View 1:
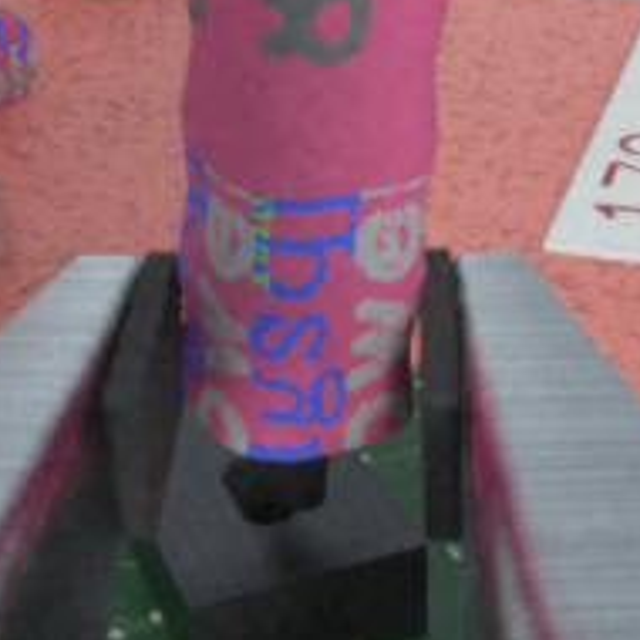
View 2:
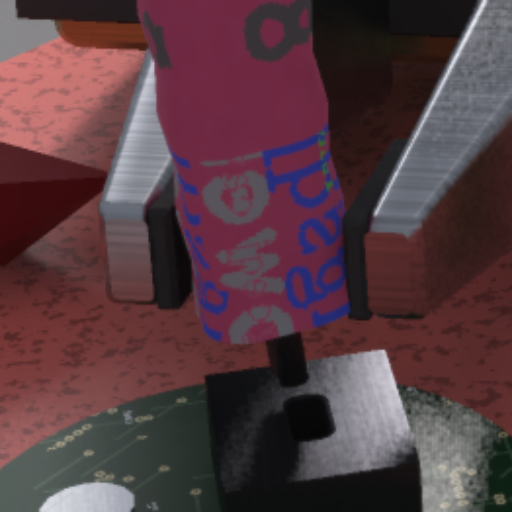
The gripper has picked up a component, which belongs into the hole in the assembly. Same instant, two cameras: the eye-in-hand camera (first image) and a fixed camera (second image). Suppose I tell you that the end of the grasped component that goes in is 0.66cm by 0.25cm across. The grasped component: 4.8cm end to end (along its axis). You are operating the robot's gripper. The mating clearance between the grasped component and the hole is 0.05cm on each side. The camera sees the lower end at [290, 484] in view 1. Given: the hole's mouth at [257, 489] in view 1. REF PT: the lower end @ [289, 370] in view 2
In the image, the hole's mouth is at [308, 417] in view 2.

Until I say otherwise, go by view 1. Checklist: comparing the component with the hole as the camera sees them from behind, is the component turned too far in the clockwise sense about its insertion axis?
No
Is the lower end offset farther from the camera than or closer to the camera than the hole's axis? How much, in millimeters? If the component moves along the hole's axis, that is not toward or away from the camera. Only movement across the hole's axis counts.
3 mm closer
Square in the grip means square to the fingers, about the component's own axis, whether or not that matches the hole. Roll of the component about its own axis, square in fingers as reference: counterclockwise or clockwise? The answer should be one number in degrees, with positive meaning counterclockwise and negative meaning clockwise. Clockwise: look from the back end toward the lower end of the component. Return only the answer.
+30
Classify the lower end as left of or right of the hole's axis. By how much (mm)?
2 mm right
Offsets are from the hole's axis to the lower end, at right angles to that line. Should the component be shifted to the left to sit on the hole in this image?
Yes
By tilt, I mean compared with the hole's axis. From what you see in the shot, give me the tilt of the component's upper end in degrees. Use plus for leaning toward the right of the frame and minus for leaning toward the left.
5°
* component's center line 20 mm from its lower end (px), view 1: [303, 207]
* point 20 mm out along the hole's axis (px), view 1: [238, 227]
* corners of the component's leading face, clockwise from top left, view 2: [267, 358], [294, 350], [311, 383], [283, 391]
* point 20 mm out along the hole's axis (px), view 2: [293, 207]
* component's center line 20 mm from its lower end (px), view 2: [252, 164]
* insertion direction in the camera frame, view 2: [-0.01, 0.94, 0.33]
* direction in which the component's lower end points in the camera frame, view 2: [0.08, 0.93, 0.35]
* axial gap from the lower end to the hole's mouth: 3 mm
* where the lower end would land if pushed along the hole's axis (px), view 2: [291, 397]
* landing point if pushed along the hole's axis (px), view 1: [292, 516]
